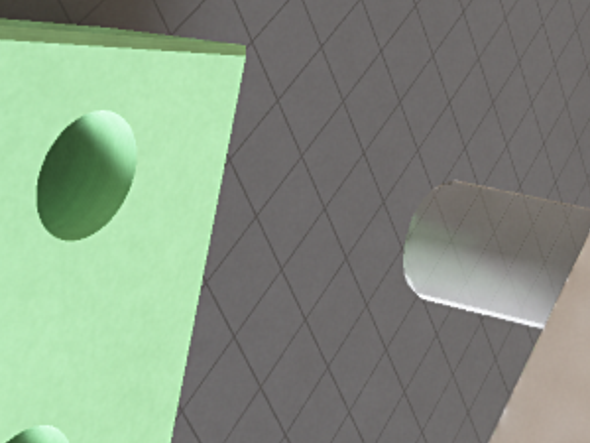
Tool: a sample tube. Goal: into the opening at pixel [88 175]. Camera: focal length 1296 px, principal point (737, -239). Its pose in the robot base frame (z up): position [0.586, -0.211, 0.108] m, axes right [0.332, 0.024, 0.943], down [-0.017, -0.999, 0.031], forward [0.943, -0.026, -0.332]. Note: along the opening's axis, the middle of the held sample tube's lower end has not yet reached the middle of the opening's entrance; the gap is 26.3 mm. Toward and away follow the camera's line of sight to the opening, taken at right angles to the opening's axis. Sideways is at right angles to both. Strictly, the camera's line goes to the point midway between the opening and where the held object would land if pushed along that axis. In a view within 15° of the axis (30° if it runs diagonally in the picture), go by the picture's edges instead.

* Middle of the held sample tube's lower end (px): (433, 237)
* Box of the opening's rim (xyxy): [36, 111, 136, 241]
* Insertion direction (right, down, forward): [-0.94, -0.03, 0.33]
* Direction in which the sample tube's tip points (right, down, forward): [-0.94, -0.07, 0.34]
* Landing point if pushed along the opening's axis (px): (195, 195)

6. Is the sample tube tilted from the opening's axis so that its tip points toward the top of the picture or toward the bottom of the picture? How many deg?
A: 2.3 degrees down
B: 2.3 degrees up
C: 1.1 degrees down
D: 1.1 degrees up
B

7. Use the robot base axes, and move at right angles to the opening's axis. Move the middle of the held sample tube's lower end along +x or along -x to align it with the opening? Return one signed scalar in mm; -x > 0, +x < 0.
12.8

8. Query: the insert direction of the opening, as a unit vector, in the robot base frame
[0.00, 0.00, -1.00]

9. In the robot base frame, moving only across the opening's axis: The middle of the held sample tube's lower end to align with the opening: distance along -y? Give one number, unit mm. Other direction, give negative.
-6.0

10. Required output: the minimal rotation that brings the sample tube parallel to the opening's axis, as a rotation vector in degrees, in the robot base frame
[-2, 0, 0]

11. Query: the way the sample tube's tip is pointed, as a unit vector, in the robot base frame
[0.01, 0.04, -1.00]

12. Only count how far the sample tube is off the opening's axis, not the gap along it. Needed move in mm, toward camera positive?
14.1 mm

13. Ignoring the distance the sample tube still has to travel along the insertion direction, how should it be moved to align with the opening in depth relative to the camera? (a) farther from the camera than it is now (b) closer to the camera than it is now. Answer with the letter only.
b
